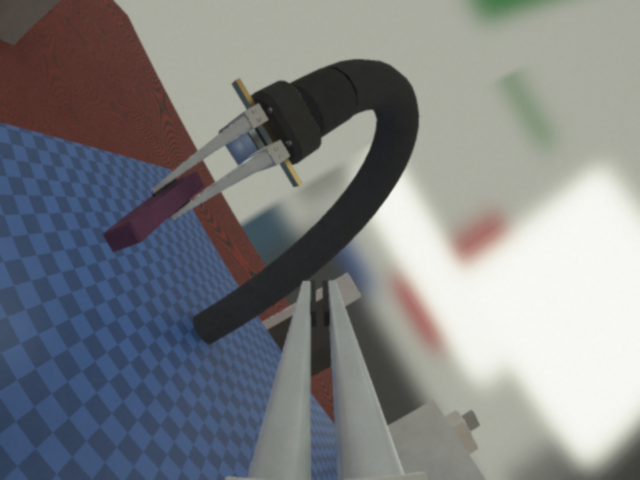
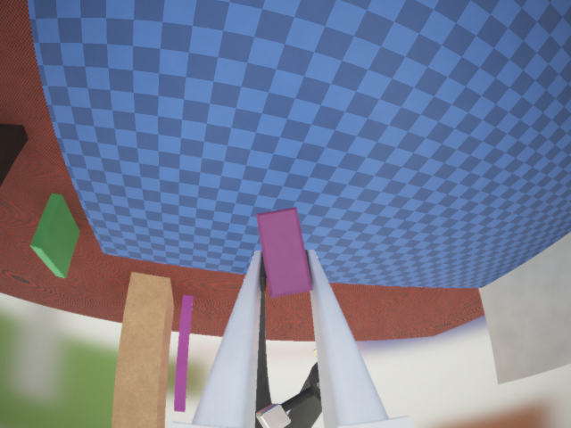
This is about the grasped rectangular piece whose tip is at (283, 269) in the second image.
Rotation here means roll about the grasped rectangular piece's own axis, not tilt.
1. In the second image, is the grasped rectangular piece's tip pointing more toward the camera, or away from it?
Away

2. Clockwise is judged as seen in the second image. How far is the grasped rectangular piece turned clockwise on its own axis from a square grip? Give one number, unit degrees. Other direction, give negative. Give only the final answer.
-9

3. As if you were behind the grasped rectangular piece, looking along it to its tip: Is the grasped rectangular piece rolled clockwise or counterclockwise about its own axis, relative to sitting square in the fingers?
Counterclockwise

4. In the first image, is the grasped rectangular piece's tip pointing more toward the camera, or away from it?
Toward

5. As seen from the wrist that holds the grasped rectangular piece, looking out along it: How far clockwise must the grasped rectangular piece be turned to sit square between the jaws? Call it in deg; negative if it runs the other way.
9

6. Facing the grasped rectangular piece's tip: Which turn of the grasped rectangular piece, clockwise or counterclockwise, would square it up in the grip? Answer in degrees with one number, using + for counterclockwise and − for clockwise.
9
